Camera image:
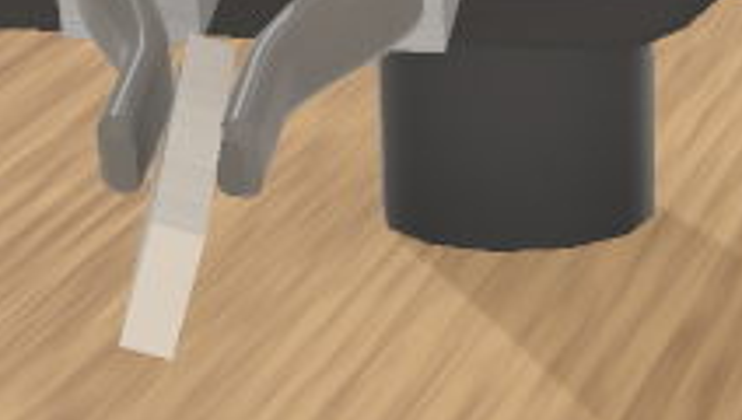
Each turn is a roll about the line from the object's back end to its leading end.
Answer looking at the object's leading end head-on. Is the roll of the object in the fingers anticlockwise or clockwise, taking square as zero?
clockwise
